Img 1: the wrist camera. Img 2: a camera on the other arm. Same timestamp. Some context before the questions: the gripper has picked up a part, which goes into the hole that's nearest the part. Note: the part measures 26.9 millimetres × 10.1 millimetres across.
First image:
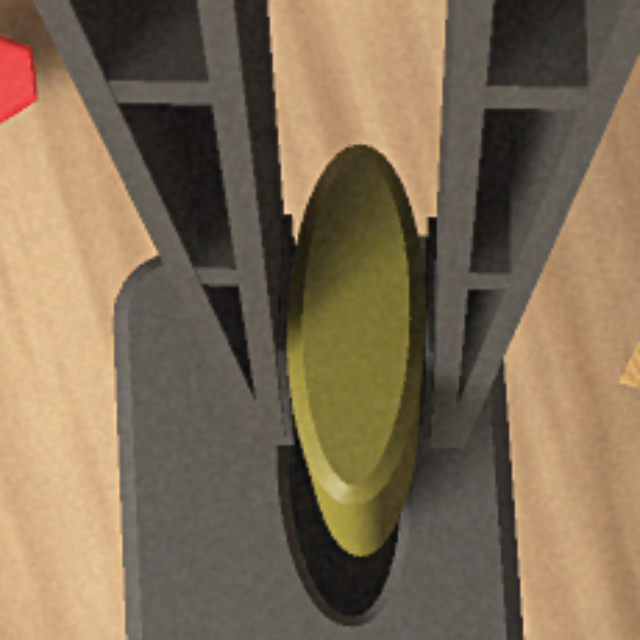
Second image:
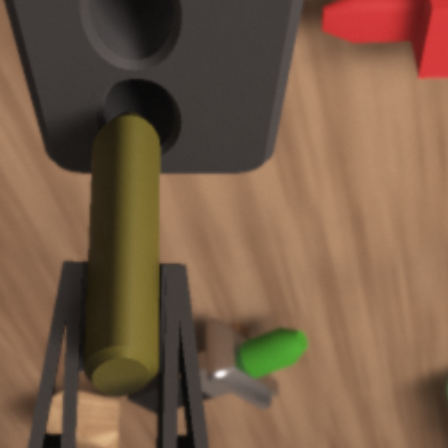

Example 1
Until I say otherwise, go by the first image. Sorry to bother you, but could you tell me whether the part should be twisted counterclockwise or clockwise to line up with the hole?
Counterclockwise

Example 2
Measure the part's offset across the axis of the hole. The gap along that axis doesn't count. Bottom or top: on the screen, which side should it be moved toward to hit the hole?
bottom

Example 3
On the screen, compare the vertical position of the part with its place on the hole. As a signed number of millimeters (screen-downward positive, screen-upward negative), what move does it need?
+5.1 mm

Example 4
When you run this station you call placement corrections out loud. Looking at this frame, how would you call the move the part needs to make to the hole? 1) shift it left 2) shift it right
1

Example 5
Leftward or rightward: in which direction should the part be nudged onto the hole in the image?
Leftward

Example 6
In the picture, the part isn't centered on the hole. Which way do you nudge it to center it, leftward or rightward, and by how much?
Leftward, 1.8 mm
